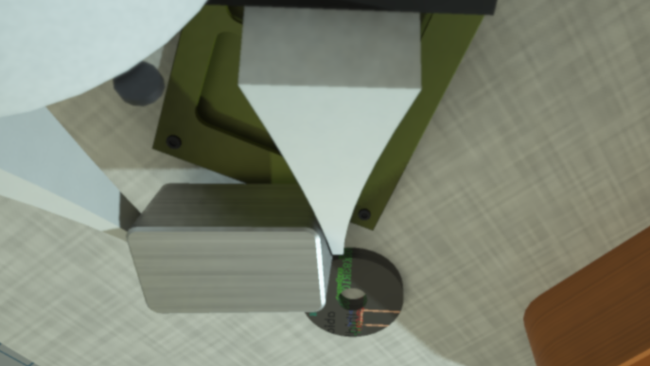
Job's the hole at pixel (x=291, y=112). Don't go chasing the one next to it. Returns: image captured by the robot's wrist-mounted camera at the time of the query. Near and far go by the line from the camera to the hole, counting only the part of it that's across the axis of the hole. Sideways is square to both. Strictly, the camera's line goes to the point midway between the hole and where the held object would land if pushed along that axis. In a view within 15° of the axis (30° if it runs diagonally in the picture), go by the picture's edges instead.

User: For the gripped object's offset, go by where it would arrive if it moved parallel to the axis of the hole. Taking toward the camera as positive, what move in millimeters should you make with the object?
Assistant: 36.7 mm
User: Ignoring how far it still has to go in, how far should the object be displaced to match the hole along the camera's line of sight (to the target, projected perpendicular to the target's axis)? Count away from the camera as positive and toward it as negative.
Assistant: -36.7 mm
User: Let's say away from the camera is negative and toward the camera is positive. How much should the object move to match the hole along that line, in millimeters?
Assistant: +36.7 mm
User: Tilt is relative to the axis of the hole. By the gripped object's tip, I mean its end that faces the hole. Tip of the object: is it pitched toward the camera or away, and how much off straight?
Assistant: Away, 2°
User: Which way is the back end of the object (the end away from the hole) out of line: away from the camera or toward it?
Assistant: Toward it
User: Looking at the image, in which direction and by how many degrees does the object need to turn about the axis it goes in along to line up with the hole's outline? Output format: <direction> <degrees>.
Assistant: clockwise 25
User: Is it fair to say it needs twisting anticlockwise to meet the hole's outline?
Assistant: No
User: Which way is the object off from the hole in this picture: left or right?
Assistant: left
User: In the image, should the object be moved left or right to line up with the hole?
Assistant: Right
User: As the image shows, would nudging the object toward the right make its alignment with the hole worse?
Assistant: No
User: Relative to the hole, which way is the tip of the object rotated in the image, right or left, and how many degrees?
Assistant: Right, 2 degrees
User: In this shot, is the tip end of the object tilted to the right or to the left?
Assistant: It's tilted to the right.
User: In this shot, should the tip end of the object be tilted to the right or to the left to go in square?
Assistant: It should be tilted to the left.
